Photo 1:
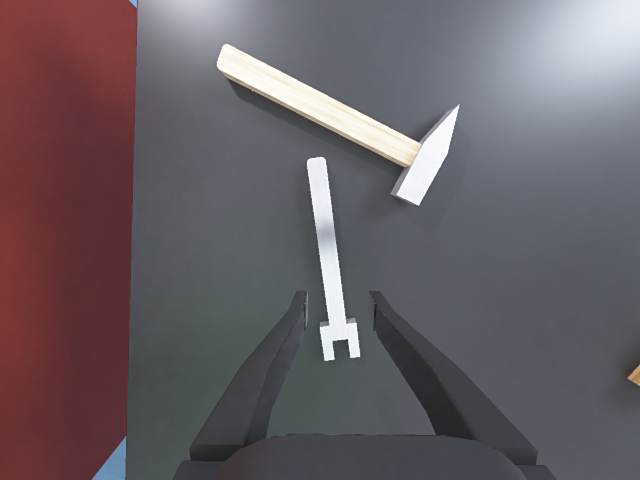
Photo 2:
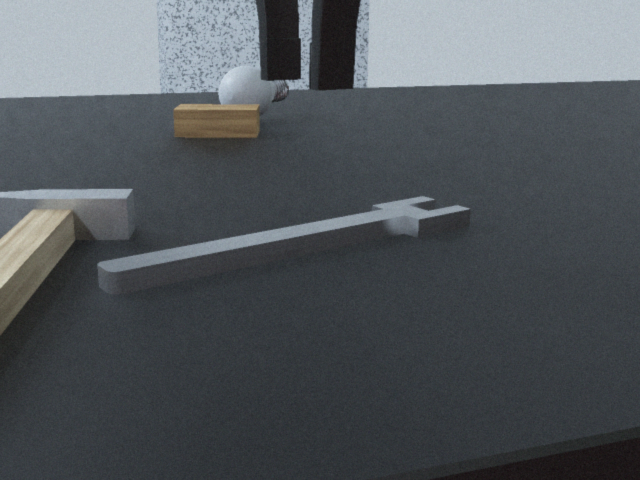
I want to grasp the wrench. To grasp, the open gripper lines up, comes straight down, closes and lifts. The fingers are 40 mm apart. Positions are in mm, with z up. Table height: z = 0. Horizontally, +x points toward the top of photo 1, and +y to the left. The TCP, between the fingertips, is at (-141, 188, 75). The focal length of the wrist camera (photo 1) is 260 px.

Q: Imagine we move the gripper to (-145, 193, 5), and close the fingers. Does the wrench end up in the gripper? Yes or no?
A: Yes

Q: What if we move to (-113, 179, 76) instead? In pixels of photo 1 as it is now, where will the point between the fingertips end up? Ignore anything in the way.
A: (352, 262)

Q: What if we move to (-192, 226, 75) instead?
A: (283, 370)
